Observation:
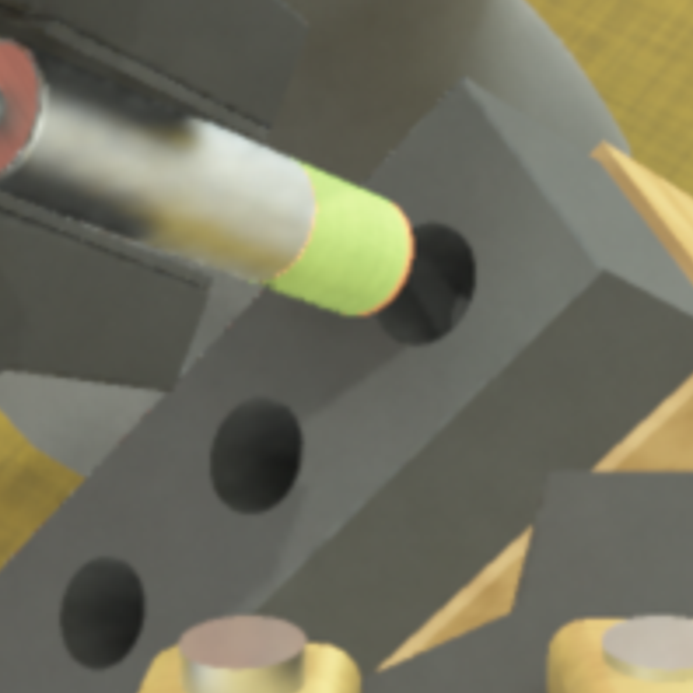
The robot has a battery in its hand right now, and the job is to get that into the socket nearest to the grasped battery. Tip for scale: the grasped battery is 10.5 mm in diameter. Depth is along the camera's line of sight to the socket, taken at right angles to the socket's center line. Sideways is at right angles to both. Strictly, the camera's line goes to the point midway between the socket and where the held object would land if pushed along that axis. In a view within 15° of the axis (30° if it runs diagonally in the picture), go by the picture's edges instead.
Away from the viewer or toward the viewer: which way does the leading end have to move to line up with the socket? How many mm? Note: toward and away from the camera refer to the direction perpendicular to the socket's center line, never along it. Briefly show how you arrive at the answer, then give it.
Leading end at [365, 257], socket at [423, 284]
Gap along the axis ≈ 8.1 mm
Pushed straight in, it lands at [417, 281]
Its miss has a component of 7.2 px away from the viewer
Scale that way ≈ 8.71 px/mm
Offset = 7.2 / 8.71 = 0.8 mm
Final answer: toward, 0.8 mm
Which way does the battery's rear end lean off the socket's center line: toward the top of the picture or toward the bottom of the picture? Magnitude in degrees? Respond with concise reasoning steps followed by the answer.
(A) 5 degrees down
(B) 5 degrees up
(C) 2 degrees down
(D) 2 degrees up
Leading end at [365, 257]
30 mm back along its center line: [128, 164]
If it were straight, that would be at [133, 152]
The difference has a component of 13.2 px toward the bottom of the picture
At about 13.37 px/mm, that's 13.2 / 13.37 = 1.0 mm
Its rear end leans asin(1.0 / 30) = 2° that way, so its leading end points toward the top of the picture
Final answer: C
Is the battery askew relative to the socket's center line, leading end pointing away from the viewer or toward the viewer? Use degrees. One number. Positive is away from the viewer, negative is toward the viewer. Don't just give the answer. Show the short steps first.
Leading end at [365, 257]
30 mm back along its center line: [128, 164]
If it were straight, that would be at [133, 152]
The difference has a component of 0.3 px away from the viewer
At about 9.39 px/mm, that's 0.3 / 9.39 = 0.0 mm
Its rear end leans asin(0.0 / 30) = 0° that way
Final answer: 0
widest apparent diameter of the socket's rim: 127 px
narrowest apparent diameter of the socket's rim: 99 px
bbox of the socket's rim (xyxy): [372, 223, 476, 345]
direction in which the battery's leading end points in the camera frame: [0.56, 0.08, 0.83]
